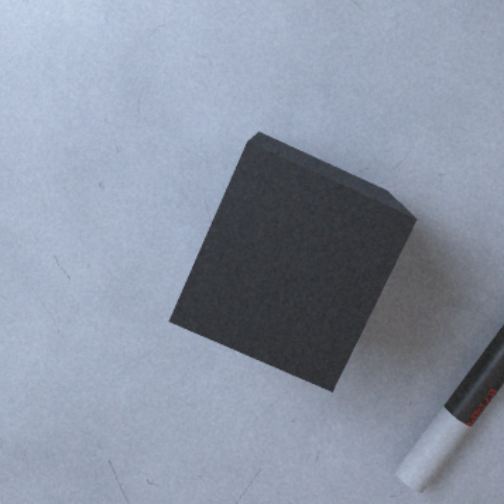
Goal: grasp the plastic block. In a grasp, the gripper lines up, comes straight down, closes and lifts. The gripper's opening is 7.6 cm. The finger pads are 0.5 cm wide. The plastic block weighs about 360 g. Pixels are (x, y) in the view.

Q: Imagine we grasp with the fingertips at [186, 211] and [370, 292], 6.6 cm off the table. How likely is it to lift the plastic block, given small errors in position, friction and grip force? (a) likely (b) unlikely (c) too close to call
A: c
